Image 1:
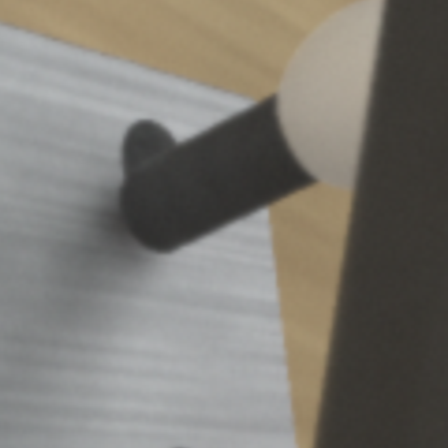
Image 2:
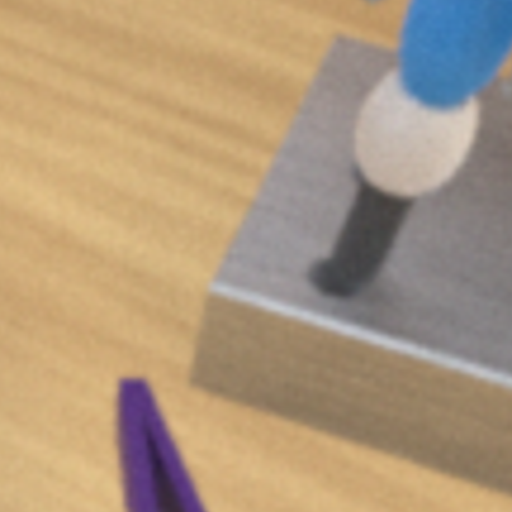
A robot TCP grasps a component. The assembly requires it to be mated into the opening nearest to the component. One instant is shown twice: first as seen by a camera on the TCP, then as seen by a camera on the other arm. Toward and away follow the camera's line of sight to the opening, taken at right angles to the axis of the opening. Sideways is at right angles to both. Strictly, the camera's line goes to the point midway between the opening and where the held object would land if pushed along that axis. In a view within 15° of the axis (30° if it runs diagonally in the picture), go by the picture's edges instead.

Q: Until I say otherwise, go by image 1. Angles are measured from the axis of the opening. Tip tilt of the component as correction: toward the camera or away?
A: As correction, the tip should be tilted 3° toward the camera.
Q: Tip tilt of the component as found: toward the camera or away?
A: As found, the tip is tilted 3° away from the camera.
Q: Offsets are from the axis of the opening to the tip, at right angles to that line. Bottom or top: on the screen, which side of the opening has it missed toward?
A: bottom
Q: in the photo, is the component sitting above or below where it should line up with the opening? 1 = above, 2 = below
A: 2
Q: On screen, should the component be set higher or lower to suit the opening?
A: higher
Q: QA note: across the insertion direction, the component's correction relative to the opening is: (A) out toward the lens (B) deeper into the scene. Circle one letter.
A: B
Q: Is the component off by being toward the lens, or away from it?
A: Toward the lens, 3.0 mm.
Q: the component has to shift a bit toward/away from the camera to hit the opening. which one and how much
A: away, 3.0 mm
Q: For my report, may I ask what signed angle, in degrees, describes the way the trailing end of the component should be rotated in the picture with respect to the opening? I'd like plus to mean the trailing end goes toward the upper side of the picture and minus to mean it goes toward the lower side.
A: -6°
